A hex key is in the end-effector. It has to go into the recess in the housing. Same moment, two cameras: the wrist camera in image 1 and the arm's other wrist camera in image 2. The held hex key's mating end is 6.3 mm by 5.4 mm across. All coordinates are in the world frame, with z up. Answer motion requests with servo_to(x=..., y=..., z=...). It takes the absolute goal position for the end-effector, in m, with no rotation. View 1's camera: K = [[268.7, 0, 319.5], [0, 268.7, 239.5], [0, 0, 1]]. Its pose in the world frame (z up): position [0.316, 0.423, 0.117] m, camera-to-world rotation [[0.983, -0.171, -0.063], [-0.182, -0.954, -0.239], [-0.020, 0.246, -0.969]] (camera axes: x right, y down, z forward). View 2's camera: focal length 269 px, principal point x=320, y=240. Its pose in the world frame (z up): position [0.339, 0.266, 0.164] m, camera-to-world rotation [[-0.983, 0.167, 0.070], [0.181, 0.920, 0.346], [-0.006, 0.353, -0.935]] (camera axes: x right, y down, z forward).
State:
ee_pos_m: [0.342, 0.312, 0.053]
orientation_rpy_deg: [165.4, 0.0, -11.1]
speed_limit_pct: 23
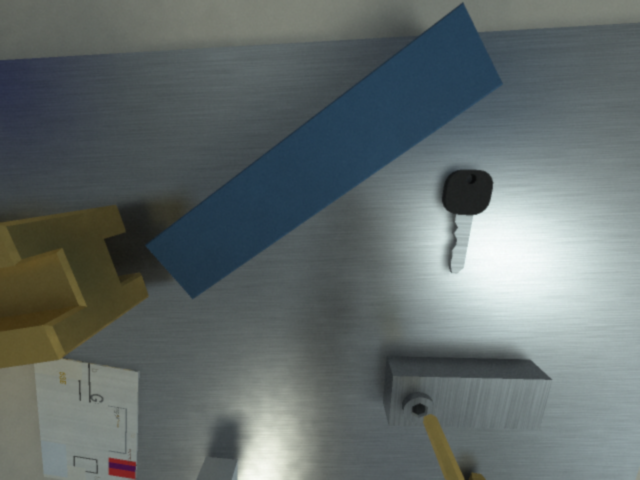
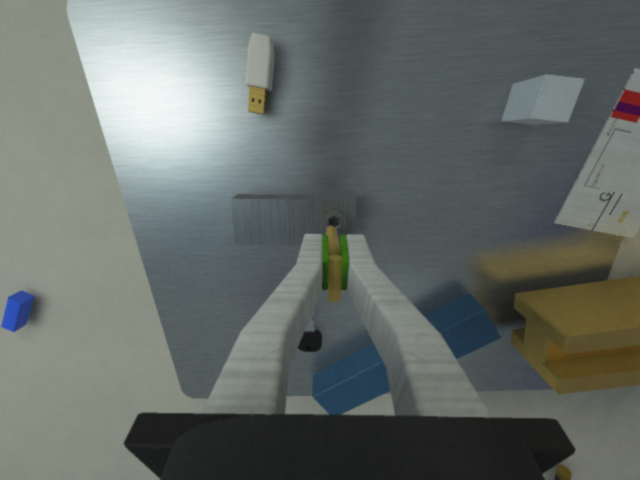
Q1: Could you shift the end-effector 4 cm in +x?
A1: servo_to(x=0.382, y=0.312, z=0.053)

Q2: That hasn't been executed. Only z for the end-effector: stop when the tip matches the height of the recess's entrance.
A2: servo_to(x=0.342, y=0.312, z=0.046)
